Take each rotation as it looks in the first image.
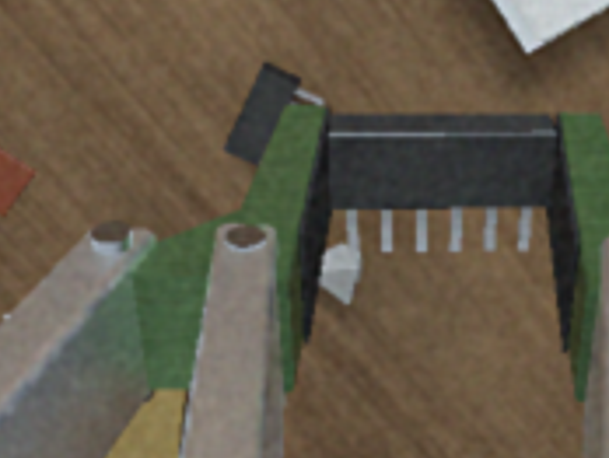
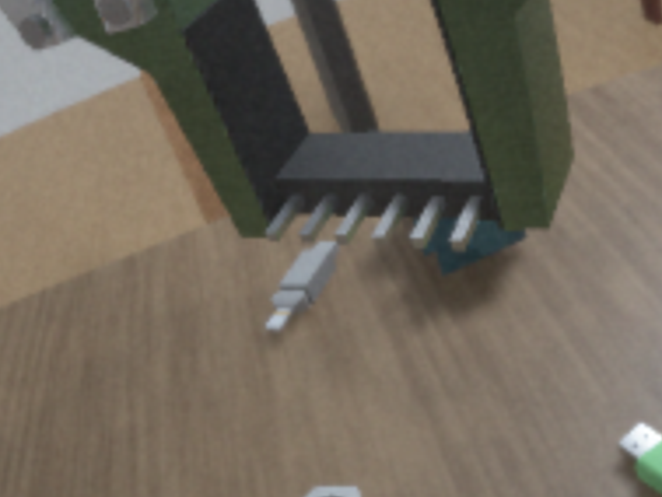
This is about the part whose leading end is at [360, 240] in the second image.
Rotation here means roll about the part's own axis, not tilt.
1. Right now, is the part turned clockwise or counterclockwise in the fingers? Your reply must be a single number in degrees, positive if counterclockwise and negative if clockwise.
4
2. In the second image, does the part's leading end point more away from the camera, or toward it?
Toward
